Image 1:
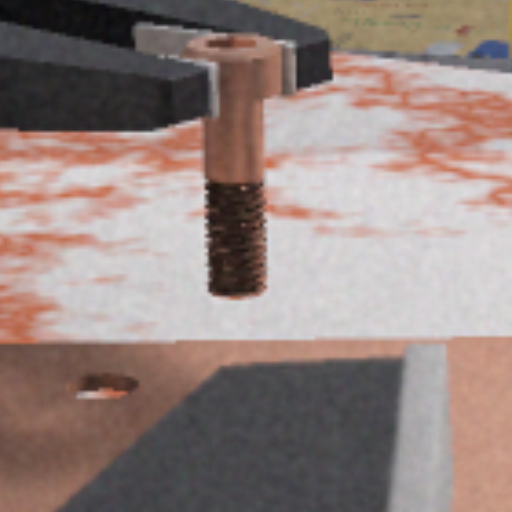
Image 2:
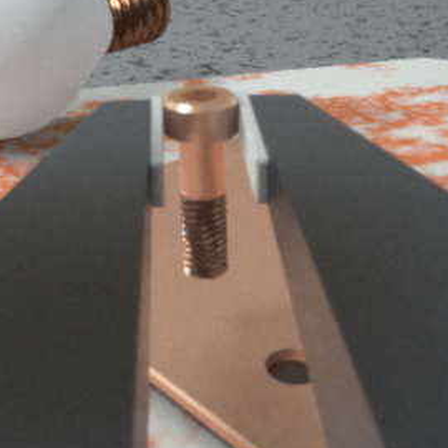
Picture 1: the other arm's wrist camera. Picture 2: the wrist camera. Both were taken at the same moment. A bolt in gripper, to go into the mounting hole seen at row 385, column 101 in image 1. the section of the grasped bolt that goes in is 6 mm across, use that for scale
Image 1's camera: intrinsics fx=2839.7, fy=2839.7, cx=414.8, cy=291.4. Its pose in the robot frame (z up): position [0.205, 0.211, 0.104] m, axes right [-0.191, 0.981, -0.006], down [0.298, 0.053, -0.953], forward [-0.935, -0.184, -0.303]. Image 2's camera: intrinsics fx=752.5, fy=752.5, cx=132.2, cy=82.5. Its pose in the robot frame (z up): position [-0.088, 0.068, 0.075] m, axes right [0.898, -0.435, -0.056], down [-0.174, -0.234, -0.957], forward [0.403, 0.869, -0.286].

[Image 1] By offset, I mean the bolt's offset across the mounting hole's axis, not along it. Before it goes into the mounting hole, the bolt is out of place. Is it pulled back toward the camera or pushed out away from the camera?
Pushed out
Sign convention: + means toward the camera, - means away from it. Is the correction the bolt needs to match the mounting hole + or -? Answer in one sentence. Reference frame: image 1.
The correction is +.
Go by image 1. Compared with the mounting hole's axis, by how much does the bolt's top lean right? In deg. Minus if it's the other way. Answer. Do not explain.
0
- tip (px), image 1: (237, 290)
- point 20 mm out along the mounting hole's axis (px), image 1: (93, 183)
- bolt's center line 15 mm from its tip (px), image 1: (233, 137)
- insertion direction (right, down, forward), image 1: [0.01, 0.95, 0.30]
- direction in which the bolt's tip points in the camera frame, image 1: [0.01, 0.95, 0.30]
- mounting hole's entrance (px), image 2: (293, 366)
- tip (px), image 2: (205, 269)
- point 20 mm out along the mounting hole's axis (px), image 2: (294, 219)
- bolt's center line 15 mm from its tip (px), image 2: (202, 163)
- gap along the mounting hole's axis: 9 mm
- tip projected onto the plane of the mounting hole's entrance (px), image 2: (207, 326)
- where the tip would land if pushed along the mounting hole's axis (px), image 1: (239, 376)
